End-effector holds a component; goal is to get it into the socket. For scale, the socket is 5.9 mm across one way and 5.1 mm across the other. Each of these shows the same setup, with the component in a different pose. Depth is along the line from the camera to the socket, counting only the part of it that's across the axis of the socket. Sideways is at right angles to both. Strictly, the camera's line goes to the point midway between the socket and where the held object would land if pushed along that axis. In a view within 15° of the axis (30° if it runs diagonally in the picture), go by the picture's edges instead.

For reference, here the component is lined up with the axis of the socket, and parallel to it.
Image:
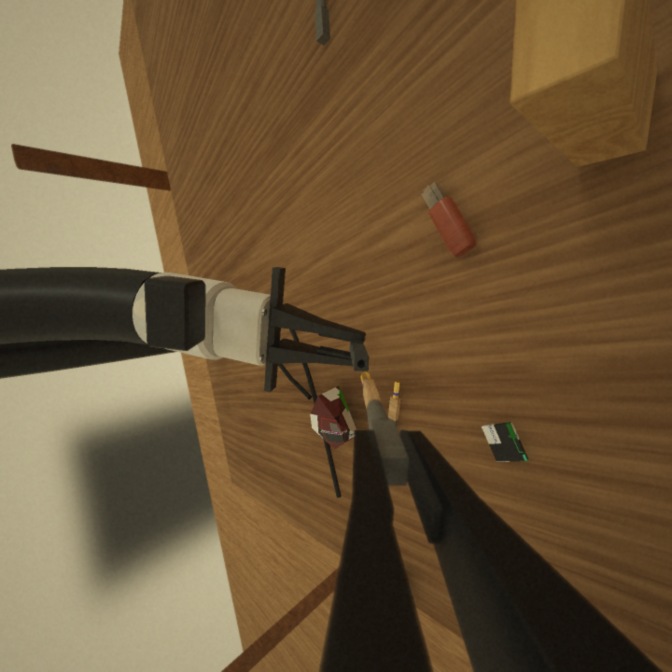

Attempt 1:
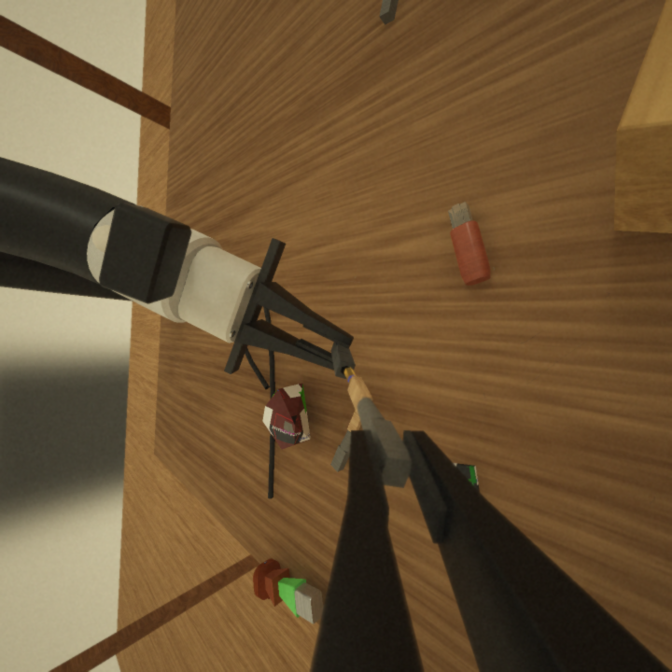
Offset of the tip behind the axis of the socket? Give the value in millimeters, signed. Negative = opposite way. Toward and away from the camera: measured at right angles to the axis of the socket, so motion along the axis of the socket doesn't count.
0

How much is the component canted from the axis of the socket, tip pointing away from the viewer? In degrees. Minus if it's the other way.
-2
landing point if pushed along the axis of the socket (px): (348, 370)

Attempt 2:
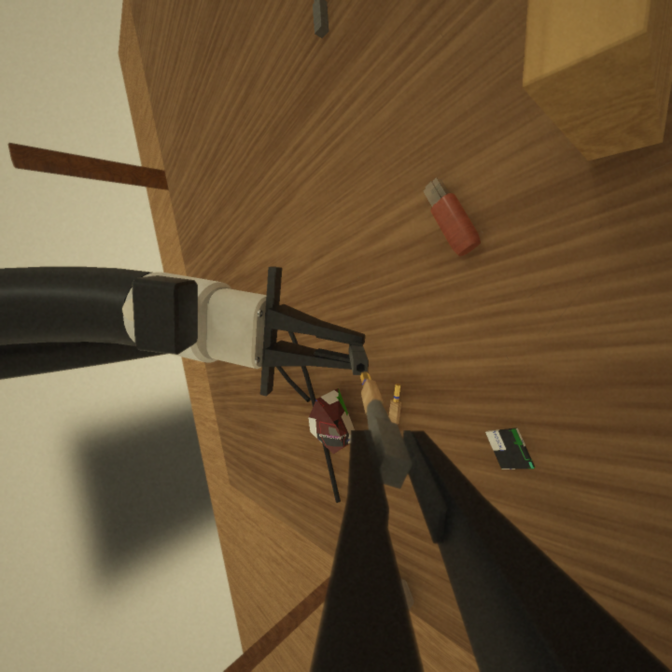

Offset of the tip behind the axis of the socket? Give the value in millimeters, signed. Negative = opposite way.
+1

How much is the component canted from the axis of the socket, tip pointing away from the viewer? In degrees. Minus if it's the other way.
0
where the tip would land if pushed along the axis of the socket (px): (362, 368)

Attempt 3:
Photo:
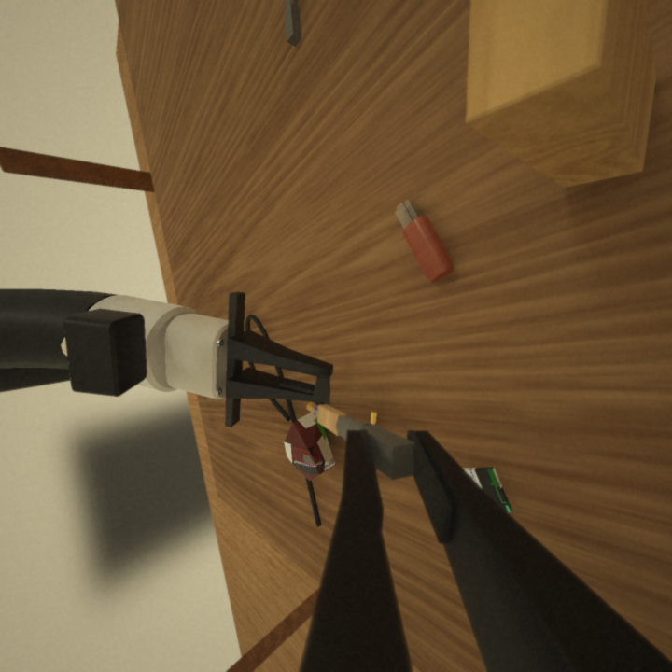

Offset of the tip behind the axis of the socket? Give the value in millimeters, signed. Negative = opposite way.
-1

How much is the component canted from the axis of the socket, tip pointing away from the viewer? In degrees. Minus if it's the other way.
+17
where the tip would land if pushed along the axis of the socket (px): (310, 404)

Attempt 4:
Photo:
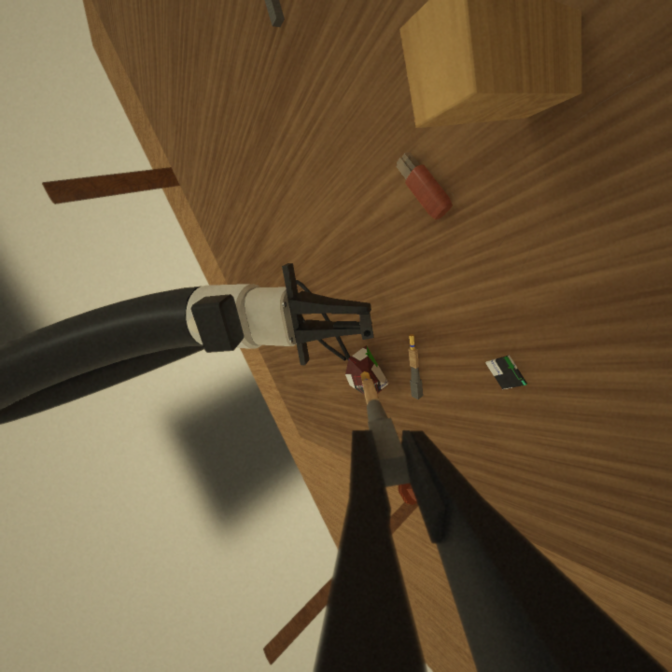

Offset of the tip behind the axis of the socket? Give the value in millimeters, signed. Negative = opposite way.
-2

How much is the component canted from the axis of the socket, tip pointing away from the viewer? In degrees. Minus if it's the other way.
+9
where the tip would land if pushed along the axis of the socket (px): (361, 331)

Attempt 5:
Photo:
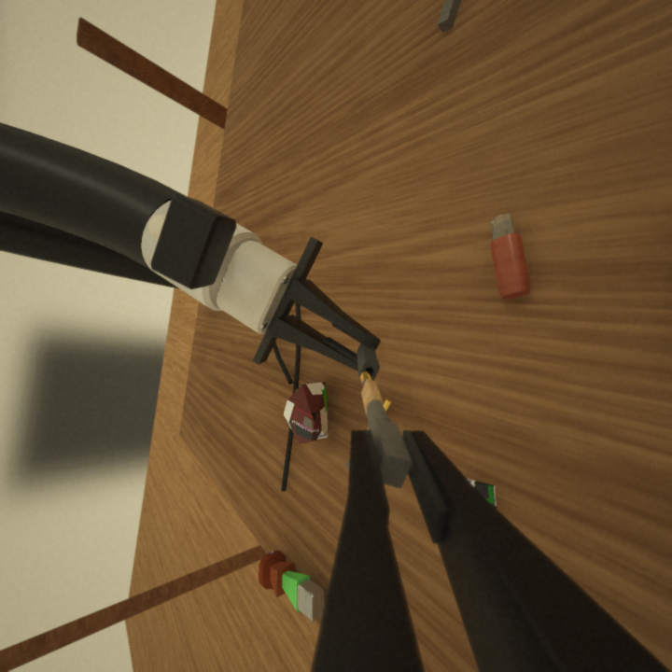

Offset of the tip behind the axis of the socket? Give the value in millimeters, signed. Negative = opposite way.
+1

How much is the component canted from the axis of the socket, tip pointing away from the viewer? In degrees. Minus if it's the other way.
0
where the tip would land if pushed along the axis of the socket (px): (364, 374)

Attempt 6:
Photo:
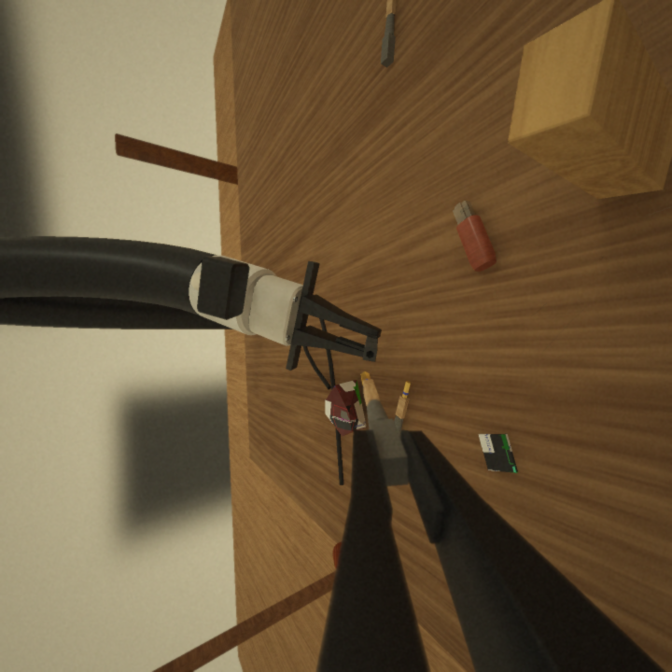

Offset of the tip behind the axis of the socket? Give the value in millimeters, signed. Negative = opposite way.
0

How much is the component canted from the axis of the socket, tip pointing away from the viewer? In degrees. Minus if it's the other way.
0
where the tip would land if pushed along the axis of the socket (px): (368, 354)

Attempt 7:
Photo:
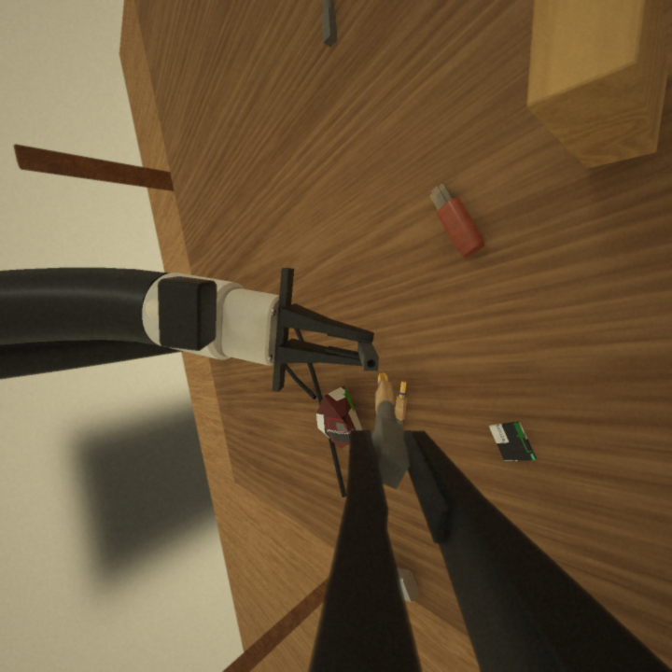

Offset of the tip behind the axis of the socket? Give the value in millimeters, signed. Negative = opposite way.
+1

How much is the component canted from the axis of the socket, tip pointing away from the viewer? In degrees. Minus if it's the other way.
+4
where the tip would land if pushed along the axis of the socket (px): (376, 363)
